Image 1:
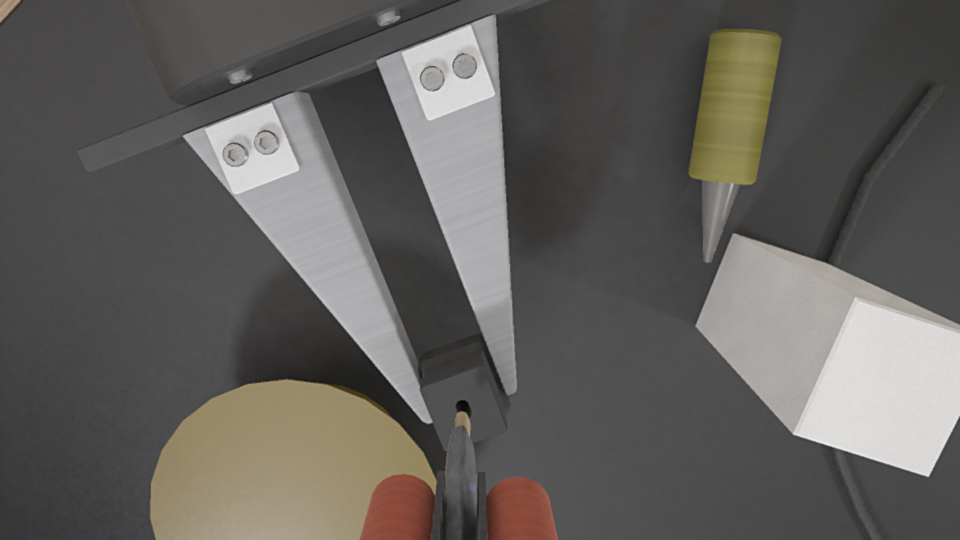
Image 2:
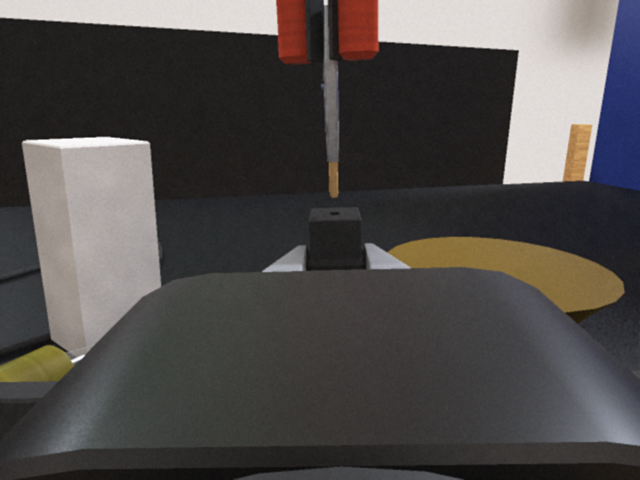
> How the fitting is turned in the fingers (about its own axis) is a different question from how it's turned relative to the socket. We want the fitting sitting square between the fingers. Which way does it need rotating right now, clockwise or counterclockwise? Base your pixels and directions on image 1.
It needs rotating clockwise, by 22.4°.

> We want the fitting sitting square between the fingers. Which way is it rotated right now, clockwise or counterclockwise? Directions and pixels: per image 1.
Right now it's rotated counterclockwise, by 22.4°.
